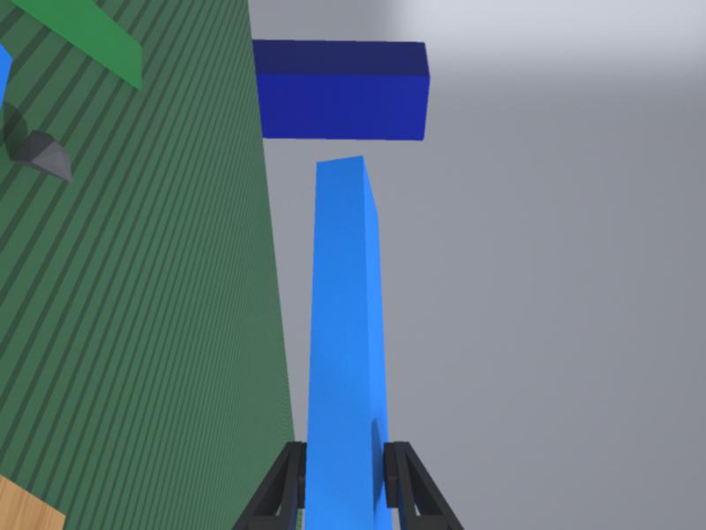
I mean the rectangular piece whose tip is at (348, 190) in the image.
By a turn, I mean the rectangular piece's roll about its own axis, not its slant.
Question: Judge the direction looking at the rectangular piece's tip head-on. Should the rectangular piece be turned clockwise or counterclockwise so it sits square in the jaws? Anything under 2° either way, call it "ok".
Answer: counterclockwise

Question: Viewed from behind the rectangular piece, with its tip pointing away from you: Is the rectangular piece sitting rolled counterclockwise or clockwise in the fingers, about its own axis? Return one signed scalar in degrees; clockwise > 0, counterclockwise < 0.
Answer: -11
